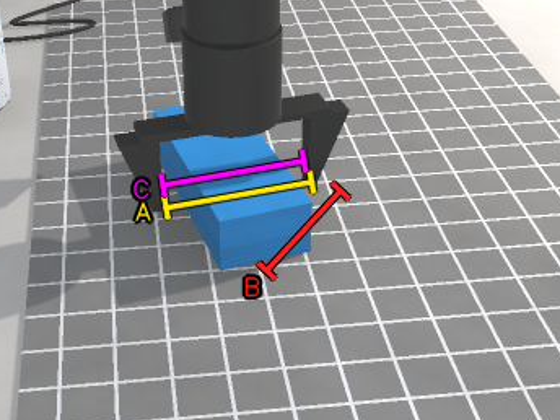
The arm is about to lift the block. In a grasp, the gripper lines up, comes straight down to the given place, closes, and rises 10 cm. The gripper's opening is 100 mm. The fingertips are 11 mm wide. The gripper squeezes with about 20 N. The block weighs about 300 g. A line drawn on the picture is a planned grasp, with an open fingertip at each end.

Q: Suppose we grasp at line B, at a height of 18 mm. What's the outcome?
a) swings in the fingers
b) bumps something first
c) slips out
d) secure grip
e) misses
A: c
